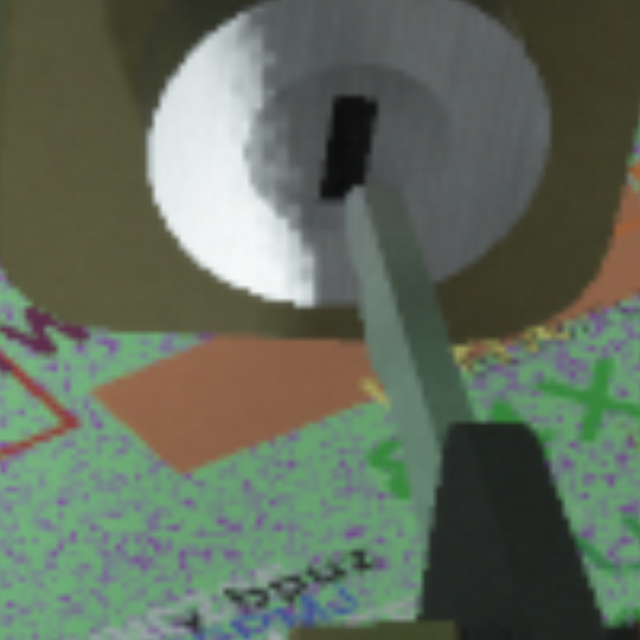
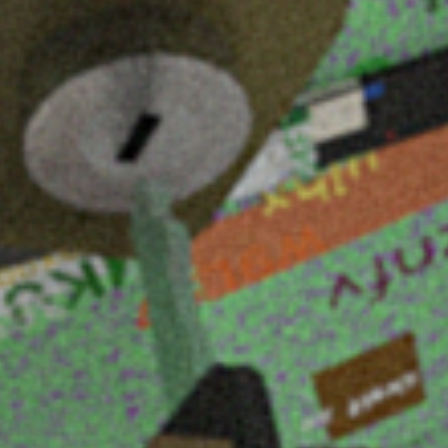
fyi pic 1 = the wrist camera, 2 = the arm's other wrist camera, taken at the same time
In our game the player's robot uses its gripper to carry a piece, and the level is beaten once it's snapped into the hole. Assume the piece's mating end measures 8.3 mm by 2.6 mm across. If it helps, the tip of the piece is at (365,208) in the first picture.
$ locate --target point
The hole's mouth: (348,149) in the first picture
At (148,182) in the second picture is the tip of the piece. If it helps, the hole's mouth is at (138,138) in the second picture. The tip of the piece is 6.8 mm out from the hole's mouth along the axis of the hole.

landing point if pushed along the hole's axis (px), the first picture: (347,149)

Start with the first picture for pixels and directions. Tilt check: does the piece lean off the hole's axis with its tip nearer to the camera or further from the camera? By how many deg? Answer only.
0°

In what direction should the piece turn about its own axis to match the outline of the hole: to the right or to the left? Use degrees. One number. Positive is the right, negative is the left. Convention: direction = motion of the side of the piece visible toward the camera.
+2

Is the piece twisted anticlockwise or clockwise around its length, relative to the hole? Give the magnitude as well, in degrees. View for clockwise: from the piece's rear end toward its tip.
anticlockwise, 2°
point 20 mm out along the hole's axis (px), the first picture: (404,338)
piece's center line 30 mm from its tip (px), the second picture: (196,405)
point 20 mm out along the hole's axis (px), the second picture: (168,274)
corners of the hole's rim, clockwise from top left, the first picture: (334,96), (379,97), (361,201), (318,200)
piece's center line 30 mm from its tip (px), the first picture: (463,537)
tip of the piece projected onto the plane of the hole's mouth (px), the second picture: (138,138)

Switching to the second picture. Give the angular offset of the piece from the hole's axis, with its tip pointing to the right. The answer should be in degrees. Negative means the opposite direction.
0

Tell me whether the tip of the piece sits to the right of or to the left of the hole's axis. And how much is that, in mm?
0 mm

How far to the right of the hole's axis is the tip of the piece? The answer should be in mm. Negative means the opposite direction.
0
